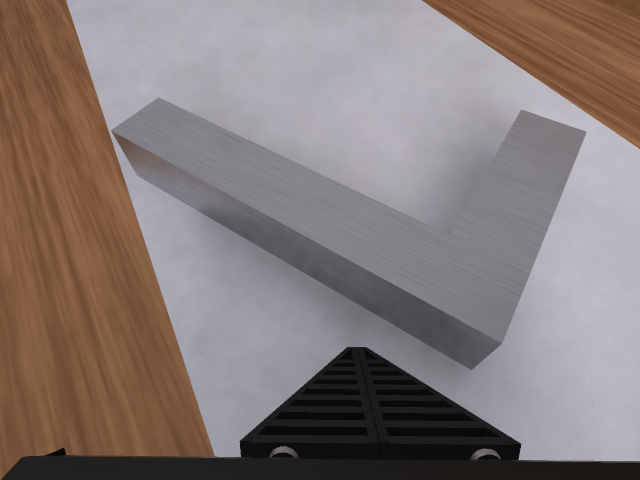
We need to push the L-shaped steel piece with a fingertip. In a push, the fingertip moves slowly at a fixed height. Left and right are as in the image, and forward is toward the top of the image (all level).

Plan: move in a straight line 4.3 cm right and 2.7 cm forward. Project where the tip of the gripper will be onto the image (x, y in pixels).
(470, 283)

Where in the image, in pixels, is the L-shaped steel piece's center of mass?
(363, 210)

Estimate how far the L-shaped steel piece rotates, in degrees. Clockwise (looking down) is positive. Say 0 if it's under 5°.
-16

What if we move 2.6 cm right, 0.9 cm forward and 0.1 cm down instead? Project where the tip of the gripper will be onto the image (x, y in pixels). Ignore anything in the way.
(431, 334)

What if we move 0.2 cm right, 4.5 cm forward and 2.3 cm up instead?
(360, 204)

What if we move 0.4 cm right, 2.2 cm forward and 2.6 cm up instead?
(373, 257)

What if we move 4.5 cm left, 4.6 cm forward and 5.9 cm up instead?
(189, 114)
